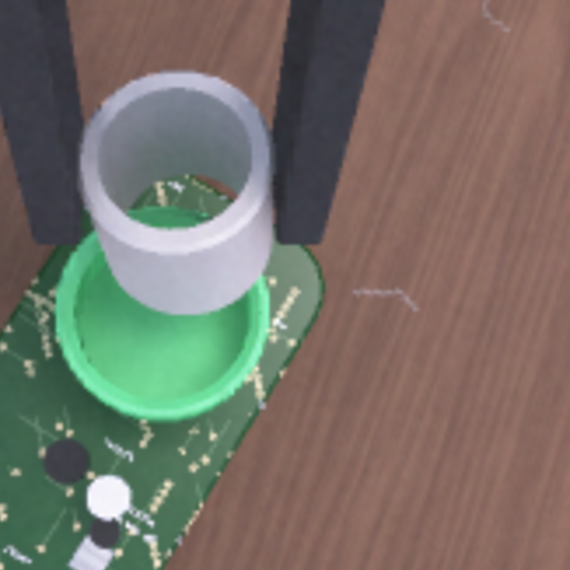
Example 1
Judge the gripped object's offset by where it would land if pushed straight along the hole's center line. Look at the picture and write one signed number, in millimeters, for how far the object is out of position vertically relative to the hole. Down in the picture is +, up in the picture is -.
-11.8 mm
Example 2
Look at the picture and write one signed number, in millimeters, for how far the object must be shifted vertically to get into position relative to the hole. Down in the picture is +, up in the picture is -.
+11.8 mm
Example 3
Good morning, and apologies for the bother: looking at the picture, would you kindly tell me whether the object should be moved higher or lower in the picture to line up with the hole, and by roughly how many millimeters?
Lower, by 11.8 mm
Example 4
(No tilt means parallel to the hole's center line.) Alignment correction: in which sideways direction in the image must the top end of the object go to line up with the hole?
Right
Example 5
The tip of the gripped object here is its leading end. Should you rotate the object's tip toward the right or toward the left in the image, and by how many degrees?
Toward the left, 4°
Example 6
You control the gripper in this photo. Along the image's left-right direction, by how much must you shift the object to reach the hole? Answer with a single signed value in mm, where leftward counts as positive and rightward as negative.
+4.2 mm
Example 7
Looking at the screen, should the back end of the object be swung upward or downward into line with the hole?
downward
